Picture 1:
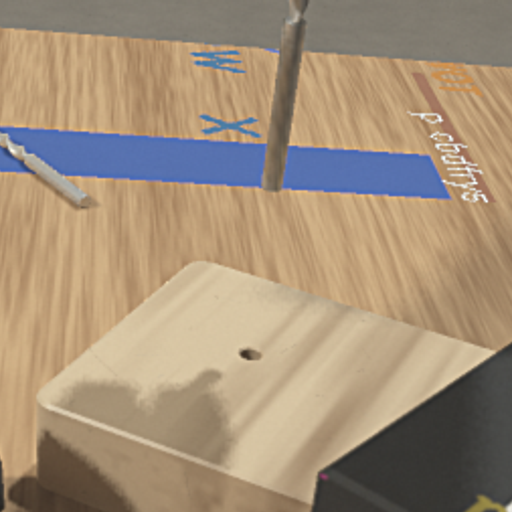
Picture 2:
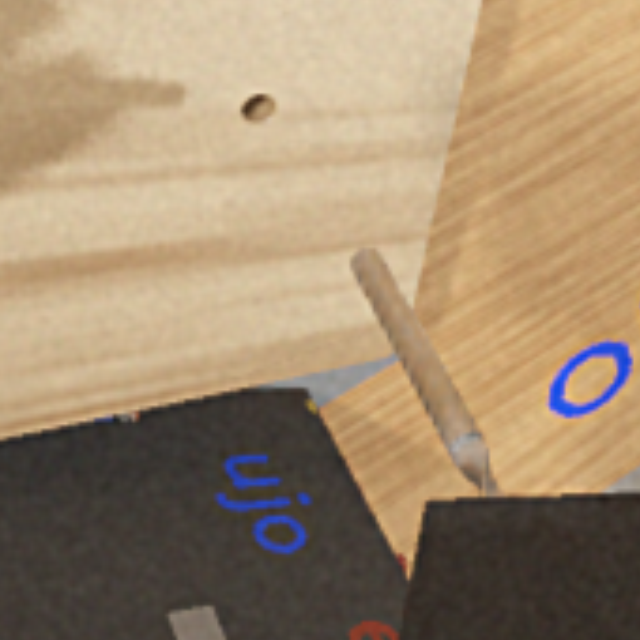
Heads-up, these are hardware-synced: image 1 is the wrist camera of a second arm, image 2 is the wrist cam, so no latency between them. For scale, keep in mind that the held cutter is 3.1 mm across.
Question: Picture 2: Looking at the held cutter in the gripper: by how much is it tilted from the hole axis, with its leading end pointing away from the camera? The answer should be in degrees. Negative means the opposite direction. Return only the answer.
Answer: 0
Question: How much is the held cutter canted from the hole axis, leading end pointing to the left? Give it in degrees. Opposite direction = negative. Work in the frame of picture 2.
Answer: -3
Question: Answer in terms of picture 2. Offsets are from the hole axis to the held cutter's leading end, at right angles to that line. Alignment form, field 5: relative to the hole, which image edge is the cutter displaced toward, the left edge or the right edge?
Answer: Right edge
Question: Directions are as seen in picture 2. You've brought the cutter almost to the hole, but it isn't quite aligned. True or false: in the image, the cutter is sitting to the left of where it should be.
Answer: False
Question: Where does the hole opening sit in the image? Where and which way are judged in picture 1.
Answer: [251, 353]
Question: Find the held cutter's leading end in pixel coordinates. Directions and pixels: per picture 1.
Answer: [271, 188]
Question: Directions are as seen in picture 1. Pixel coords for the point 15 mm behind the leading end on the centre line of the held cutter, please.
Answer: [285, 87]
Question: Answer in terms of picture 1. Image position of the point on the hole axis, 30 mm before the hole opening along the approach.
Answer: [273, 172]
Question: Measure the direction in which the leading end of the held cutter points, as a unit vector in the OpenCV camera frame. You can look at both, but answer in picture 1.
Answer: [-0.12, 0.73, 0.68]
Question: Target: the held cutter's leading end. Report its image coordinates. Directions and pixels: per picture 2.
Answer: [364, 258]
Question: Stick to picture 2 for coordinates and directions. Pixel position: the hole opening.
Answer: [259, 110]
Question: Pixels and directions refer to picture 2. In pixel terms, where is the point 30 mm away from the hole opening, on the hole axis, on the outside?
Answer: [367, 279]
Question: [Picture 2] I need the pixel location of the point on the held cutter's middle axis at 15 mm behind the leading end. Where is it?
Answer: [424, 369]
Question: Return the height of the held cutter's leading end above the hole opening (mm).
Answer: 27
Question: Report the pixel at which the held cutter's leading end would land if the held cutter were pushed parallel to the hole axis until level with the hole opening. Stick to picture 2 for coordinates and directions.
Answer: [266, 107]
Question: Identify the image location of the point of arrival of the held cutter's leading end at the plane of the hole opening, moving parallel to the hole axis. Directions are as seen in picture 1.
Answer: [251, 350]
